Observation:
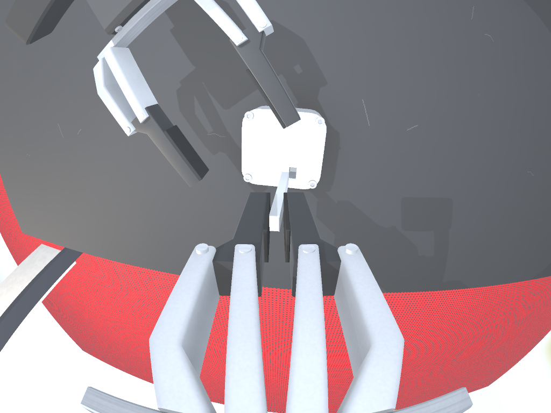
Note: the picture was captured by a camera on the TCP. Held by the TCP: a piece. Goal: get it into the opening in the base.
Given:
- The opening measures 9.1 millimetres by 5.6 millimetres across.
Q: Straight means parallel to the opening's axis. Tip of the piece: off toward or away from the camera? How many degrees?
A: Away, 3°

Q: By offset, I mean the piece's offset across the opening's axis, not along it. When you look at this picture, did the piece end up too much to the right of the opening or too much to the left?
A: left

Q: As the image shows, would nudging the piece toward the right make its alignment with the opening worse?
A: No

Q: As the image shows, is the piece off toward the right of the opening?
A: No
